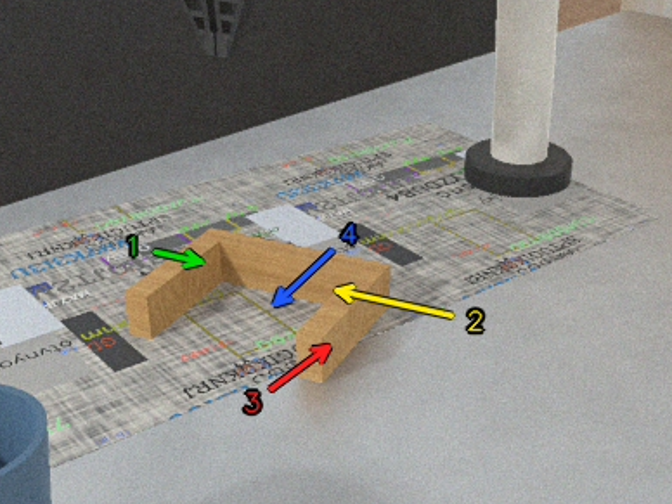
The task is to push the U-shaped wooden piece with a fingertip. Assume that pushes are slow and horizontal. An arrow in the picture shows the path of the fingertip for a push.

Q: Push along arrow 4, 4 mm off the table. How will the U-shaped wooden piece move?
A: It slides along with almost no turn.
